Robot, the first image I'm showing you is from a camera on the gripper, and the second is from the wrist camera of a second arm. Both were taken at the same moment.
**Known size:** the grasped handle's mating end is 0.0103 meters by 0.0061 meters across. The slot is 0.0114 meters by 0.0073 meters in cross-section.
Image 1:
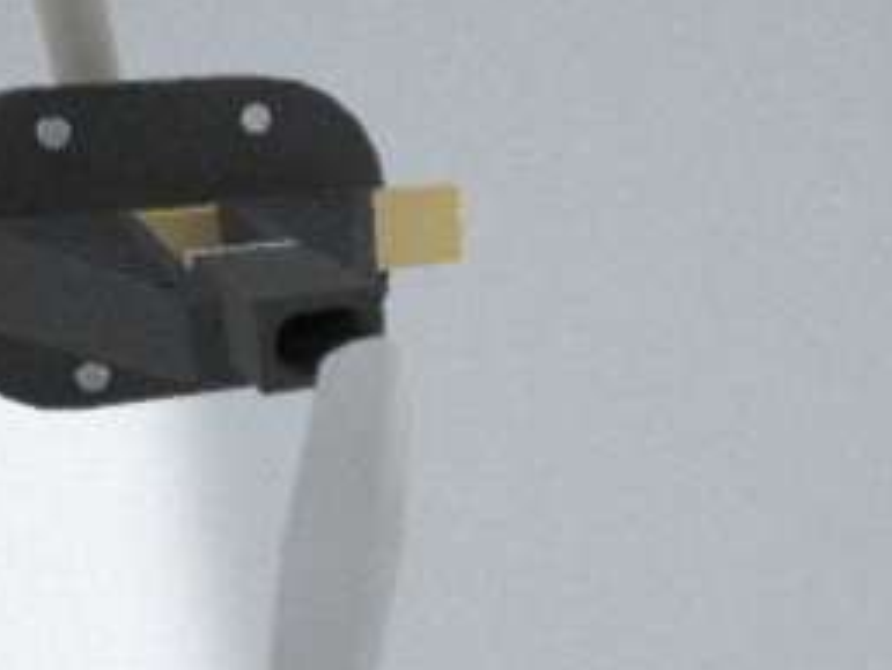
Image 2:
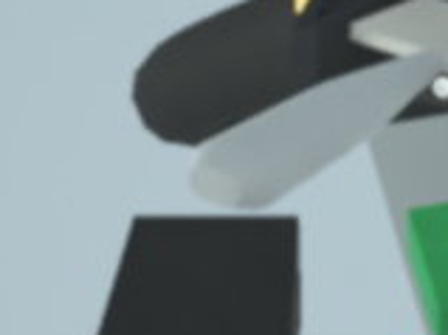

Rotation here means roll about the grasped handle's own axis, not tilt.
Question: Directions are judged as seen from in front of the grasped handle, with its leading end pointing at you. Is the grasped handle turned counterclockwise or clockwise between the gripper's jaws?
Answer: clockwise

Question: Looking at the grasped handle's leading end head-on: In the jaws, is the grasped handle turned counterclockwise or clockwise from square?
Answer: clockwise

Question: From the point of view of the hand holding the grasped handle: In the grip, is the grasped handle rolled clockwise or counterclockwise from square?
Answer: counterclockwise
